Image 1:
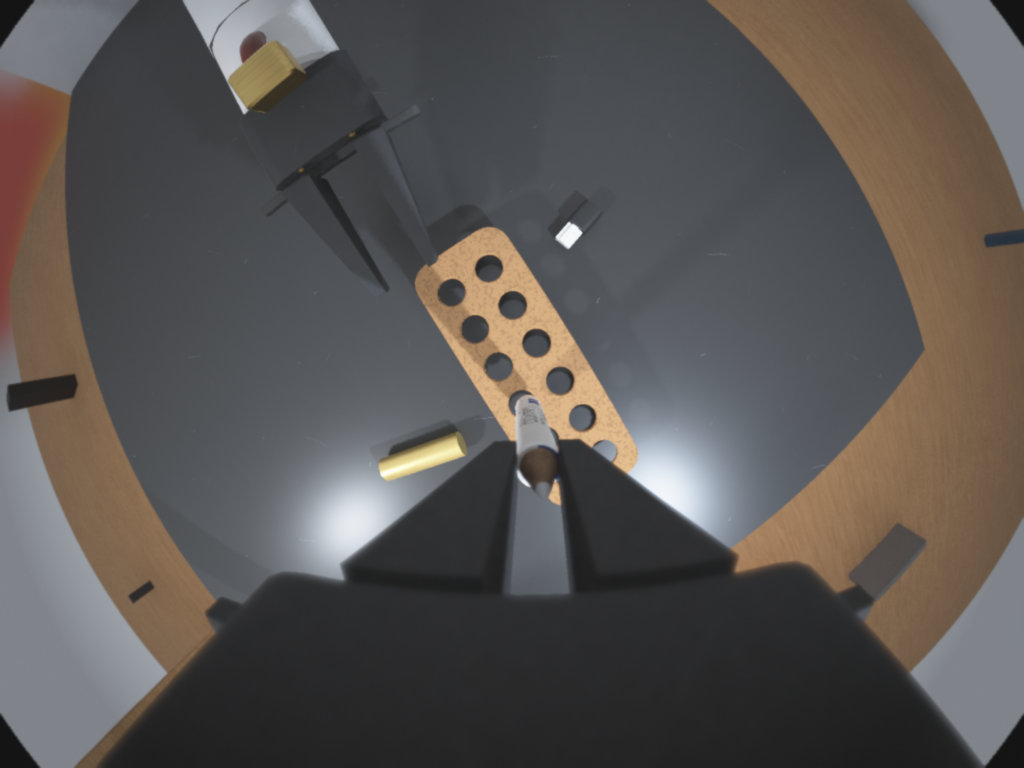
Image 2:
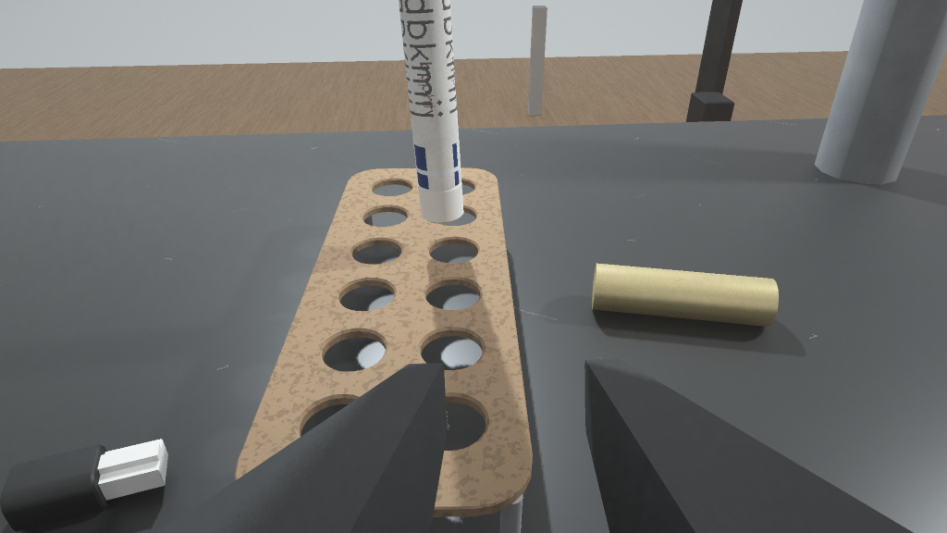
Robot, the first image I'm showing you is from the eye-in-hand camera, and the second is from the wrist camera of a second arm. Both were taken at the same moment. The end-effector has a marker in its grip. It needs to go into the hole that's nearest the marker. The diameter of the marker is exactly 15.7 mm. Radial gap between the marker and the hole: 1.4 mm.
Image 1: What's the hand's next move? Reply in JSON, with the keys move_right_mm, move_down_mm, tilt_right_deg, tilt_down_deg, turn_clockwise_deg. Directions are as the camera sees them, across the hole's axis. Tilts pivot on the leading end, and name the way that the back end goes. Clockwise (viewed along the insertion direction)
{"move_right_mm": -4.1, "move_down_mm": 0.6, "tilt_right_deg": -3, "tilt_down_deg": 0, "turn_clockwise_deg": 0}
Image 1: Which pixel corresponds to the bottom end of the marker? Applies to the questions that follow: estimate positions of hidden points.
[528, 407]
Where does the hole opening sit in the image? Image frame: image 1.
[522, 404]
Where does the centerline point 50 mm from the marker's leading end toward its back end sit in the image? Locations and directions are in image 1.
[531, 426]
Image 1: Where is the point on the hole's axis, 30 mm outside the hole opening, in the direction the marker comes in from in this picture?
[520, 413]
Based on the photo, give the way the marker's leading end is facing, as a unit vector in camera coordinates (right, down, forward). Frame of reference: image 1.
[0.01, -0.12, 0.99]
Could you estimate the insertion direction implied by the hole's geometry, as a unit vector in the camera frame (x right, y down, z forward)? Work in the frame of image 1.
[0.06, -0.12, 0.99]
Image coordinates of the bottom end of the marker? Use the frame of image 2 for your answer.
[442, 215]
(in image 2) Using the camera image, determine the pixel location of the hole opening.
[453, 249]
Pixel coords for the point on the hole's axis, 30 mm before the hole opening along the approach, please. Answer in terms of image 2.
[451, 175]
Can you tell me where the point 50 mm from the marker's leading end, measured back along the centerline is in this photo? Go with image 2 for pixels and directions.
[430, 76]
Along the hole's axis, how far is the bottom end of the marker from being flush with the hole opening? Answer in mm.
13.5 mm
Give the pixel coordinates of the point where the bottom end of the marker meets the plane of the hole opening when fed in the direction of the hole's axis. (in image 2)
[443, 247]
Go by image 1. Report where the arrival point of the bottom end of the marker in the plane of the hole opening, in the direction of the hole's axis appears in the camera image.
[528, 403]
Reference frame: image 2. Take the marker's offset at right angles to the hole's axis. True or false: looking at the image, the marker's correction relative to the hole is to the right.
True
